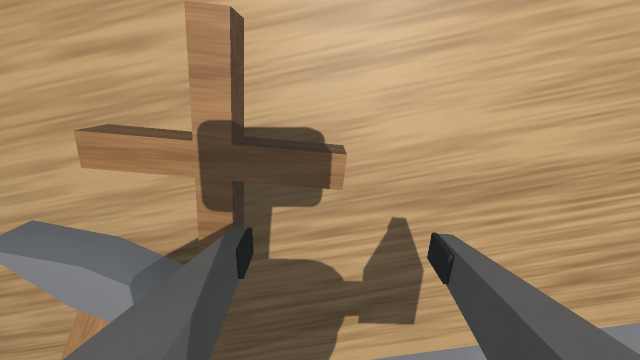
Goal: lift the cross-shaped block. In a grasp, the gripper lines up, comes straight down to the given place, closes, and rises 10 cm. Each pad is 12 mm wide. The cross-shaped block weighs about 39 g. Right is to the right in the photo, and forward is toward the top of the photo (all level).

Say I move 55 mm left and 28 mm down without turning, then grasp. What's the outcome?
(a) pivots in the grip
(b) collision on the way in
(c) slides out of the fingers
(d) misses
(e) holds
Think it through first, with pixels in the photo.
Open fingertips: (152, 210) and (294, 214)
Their height above the table: 10 mm
Way in: clear.
The fingers overlap it by 9 mm from their tips.
Width at the pads: 16 mm
Once gripped, the pads press on it head-on.
Weight: about 39 g
Center of mass: (220, 155), 28 mm horizontally from the middle of where it's gripped
The pads can hold that.
Answer: e
